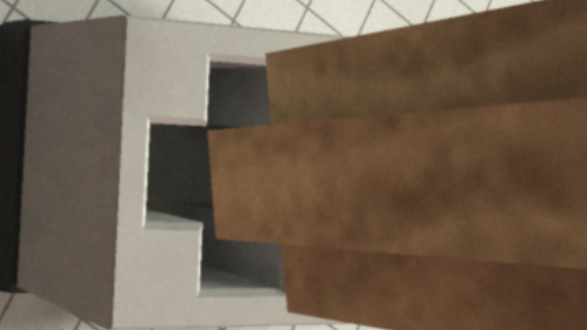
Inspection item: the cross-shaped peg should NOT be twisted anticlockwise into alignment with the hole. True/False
True
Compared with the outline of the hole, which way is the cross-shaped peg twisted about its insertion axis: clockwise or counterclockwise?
It's twisted counterclockwise.
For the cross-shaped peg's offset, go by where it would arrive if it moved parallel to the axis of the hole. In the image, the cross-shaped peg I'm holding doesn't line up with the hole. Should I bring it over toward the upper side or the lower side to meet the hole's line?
lower
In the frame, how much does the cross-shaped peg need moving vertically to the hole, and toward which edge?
0.9 mm, toward the bottom edge
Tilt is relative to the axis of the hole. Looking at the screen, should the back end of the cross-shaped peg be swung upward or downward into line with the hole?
downward
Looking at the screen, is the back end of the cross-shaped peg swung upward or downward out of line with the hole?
upward
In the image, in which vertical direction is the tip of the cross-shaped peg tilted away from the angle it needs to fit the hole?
Down
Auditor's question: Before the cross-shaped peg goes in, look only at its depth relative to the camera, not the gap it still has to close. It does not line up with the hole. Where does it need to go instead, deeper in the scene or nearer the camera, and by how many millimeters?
Deeper in the scene, 3.8 mm
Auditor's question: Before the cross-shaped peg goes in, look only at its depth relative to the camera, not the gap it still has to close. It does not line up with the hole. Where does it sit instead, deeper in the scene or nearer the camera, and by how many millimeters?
Nearer the camera, 3.8 mm
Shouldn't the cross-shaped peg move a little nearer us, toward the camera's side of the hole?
No
